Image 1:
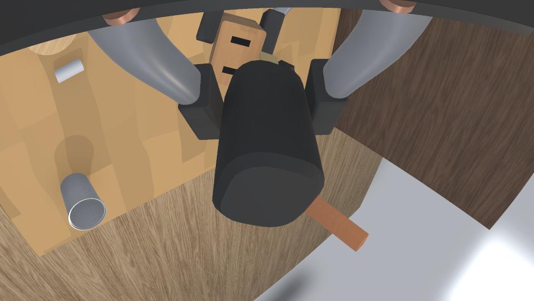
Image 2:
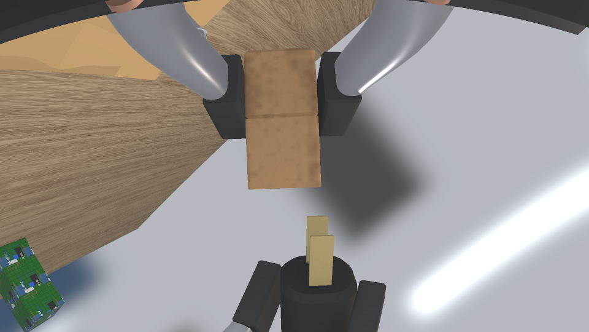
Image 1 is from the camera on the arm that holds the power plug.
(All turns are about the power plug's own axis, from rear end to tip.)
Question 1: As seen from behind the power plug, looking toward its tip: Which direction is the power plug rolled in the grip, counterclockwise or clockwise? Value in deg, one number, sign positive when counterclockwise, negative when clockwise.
-23

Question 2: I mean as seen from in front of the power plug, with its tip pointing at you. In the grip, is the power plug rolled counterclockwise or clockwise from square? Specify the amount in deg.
counterclockwise, 23°

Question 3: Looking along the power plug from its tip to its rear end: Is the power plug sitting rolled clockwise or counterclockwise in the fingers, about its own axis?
counterclockwise

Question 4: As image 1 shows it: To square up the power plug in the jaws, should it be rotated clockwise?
no

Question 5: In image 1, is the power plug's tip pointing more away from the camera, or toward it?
away
